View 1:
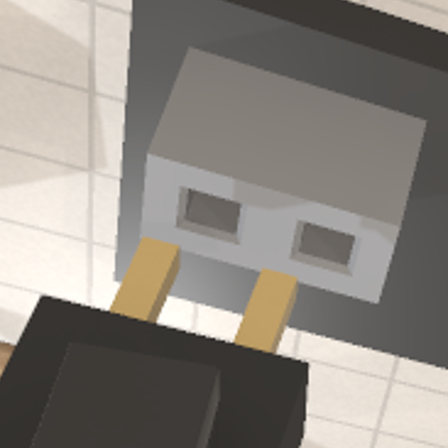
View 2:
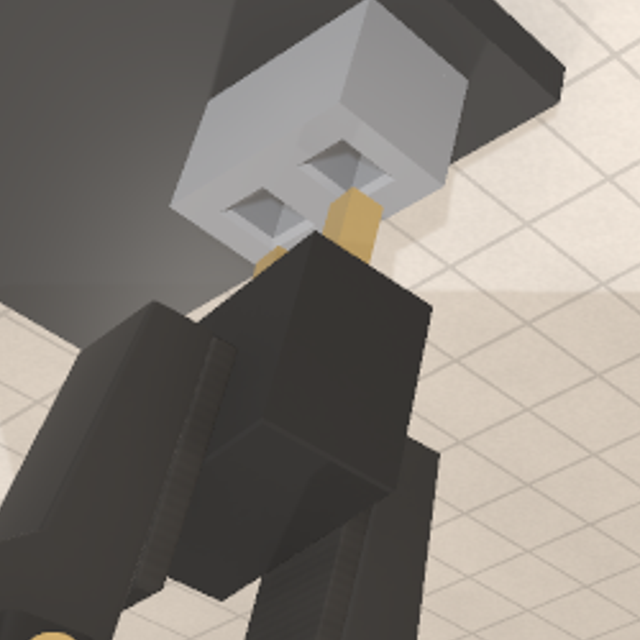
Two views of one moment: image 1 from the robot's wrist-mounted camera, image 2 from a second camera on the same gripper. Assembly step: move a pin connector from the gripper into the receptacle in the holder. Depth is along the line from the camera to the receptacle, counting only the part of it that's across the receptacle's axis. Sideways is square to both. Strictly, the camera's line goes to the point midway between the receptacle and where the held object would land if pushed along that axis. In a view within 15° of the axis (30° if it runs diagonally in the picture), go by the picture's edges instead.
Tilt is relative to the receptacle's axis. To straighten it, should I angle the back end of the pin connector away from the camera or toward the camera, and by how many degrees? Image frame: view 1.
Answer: Toward the camera, 1.9 degrees
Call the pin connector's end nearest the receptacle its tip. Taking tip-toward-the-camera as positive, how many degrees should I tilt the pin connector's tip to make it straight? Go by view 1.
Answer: -1.9 degrees
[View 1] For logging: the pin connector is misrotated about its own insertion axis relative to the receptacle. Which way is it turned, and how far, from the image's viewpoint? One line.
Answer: counterclockwise 5.2 degrees
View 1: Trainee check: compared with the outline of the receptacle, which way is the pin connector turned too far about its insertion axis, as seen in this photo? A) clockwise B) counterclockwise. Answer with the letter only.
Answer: B
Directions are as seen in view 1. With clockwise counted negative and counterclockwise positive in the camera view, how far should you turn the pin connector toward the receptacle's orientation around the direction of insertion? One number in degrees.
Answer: -5.2°
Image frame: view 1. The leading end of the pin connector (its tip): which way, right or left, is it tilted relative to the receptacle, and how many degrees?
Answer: Right, 3.1°
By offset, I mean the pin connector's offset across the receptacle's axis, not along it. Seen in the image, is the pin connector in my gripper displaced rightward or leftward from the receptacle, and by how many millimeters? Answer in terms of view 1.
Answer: Leftward, 3.4 mm
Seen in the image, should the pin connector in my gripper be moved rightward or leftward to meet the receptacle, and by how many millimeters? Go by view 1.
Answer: Rightward, 3.4 mm
